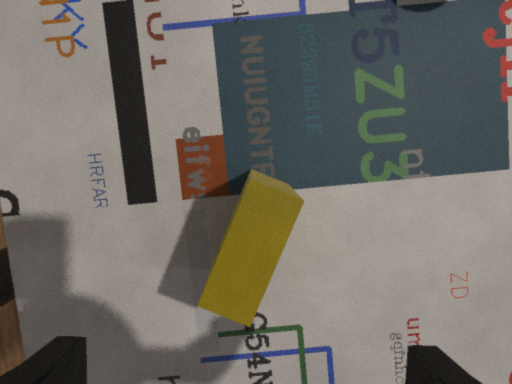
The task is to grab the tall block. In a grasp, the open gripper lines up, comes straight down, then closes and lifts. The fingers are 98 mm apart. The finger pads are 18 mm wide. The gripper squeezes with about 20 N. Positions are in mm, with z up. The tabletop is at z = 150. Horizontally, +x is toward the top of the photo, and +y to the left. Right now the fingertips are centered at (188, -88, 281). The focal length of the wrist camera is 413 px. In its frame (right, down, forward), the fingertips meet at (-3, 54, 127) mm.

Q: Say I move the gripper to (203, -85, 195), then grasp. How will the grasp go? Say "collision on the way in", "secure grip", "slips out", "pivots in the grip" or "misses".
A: secure grip
